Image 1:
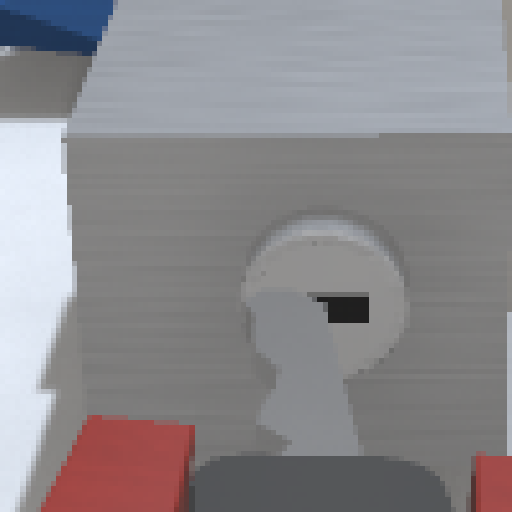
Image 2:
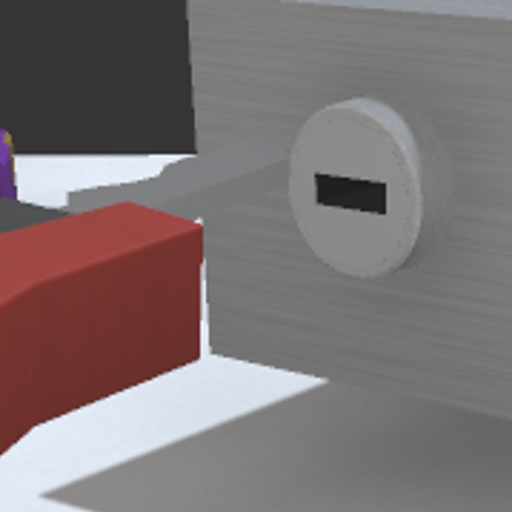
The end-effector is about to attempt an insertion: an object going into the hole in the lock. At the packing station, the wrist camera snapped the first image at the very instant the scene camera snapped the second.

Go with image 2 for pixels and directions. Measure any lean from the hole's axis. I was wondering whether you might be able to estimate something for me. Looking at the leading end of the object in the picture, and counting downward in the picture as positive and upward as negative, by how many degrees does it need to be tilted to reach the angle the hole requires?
+1.9°
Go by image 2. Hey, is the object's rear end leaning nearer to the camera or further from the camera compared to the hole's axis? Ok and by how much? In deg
nearer, 9.0°
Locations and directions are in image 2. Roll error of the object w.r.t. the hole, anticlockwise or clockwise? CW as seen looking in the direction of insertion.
clockwise
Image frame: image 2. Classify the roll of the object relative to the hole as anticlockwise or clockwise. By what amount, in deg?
clockwise, 5.7°
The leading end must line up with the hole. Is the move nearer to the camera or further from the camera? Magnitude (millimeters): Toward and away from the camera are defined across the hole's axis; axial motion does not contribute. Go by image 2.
nearer, 2.6 mm
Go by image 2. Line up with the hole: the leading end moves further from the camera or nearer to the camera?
nearer
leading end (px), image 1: (275, 300)
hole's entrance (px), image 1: (323, 308)
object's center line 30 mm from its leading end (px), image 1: (306, 454)
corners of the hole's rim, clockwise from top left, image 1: (277, 294), (367, 294), (368, 321), (278, 321)
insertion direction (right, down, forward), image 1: [0.13, -0.43, 0.89]
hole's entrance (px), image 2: (350, 193)
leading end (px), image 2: (268, 157)
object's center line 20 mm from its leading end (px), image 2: (149, 199)
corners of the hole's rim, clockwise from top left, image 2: (315, 172), (385, 183), (386, 215), (316, 204)
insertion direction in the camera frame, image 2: [0.69, -0.35, 0.64]
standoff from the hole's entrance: 7.1 mm
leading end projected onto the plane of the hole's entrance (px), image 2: (316, 143)
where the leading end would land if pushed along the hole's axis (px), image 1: (280, 268)
